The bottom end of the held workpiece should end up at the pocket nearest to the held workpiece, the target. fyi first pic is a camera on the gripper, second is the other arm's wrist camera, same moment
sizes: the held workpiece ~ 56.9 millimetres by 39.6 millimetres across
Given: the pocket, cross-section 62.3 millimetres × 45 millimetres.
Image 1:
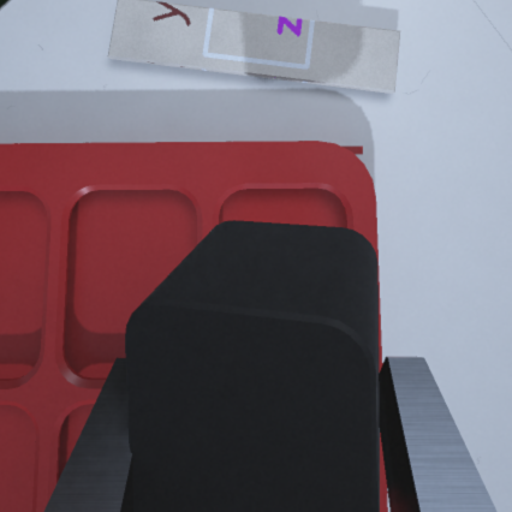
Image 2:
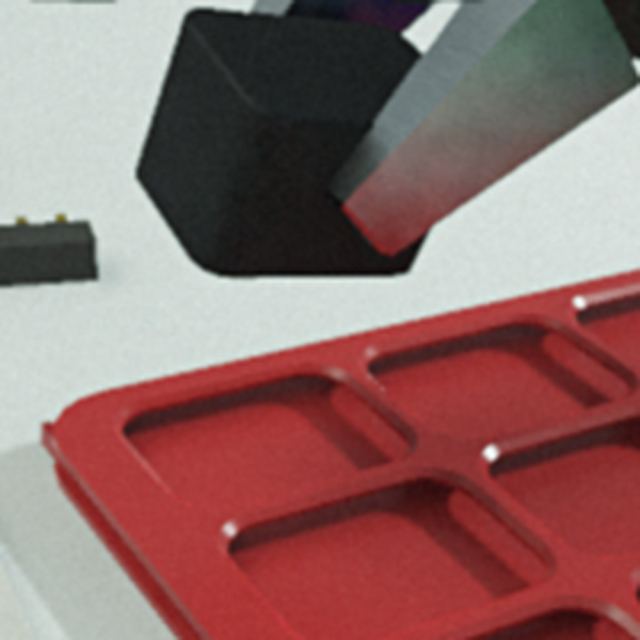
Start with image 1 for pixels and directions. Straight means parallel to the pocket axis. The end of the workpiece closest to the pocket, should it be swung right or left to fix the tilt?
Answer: It should be swung left.
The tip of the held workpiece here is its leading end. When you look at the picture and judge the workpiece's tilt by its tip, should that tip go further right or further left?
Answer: The tip should go further left.
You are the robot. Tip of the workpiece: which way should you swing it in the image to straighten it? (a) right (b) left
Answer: b
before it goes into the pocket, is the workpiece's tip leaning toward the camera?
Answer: yes
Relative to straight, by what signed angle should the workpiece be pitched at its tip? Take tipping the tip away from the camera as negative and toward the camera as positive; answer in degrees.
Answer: -9.5°
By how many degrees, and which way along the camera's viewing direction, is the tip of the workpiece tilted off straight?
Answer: 9.5° toward the camera
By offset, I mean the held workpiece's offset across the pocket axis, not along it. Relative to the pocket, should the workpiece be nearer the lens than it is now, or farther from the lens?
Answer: Farther
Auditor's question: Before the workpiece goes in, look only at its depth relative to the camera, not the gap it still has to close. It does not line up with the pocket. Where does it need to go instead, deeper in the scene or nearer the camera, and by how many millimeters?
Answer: Deeper in the scene, 1.7 mm
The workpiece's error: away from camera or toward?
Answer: Toward the camera.
